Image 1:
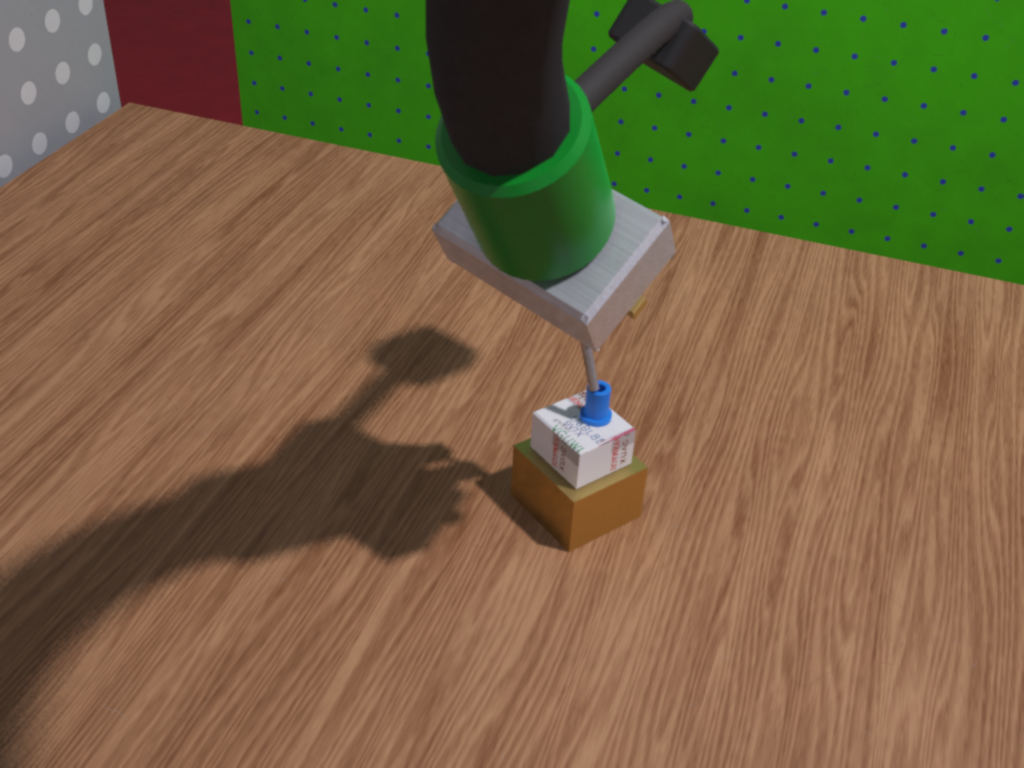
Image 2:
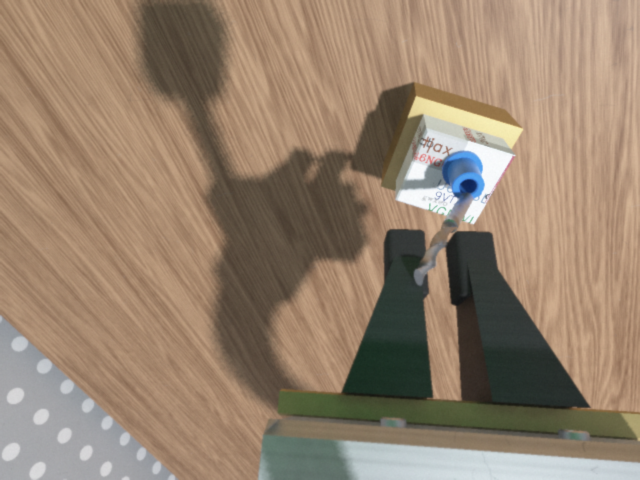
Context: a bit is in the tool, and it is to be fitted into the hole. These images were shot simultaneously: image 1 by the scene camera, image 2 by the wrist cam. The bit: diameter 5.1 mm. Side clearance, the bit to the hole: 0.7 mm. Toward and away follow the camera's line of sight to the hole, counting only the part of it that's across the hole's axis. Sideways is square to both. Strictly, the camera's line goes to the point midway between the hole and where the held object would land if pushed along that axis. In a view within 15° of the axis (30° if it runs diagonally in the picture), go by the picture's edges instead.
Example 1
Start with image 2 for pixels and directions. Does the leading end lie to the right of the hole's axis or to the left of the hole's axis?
Left
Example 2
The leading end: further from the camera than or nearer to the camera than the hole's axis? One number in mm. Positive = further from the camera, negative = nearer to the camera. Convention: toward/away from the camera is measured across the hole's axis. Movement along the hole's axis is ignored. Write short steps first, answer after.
Image 2: leading end at [466, 198], hole at [468, 187]
Image 1: leading end at [594, 389], hole at [599, 387]
Let g be the gap along the axis, d the offset away from image 2's camera, and s the offset to the right in image 2
s ≈ -1.7 mm
In image 2 it looks 3.8 mm out along the axis: 0.45 g + 0.89 d + 0.01 s = 3.8
In image 1 it looks -1.6 mm out along the axis: 0.8 g - 0.6 d - 0.06 s = -1.6
Solving: g = 0.8 mm, d = 3.9 mm
=> 3.9
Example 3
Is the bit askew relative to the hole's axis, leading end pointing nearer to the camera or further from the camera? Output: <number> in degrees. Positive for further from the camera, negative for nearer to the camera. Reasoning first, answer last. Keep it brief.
Leading end at [466, 198]
50 mm back along its center line: [428, 260]
If it were straight, that would be at [493, 281]
The difference has a component of 29.3 px nearer to the camera
At about 2.87 px/mm, that's 29.3 / 2.87 = 10.2 mm
Its tail end leans asin(10.2 / 50) = 12° that way, so its leading end points further from the camera
=> 12
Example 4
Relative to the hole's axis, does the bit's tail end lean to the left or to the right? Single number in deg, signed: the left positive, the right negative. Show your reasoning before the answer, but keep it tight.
Leading end at [466, 198]
50 mm back along its center line: [428, 260]
If it were straight, that would be at [493, 281]
The difference has a component of 54.2 px to the left
At about 3.81 px/mm, that's 54.2 / 3.81 = 14.2 mm
Its tail end leans asin(14.2 / 50) = 16° that way, so its leading end points to the right
=> 16
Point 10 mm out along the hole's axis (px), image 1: [600, 370]
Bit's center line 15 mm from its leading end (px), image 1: [589, 361]
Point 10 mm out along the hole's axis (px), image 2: [472, 199]
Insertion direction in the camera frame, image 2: [0.20, -0.56, 0.81]
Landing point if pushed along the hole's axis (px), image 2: [466, 197]
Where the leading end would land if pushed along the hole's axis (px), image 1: [594, 391]
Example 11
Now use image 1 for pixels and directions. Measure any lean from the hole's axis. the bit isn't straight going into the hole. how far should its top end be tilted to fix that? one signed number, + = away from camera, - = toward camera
-14°
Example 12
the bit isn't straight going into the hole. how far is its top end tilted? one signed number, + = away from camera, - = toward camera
+14°
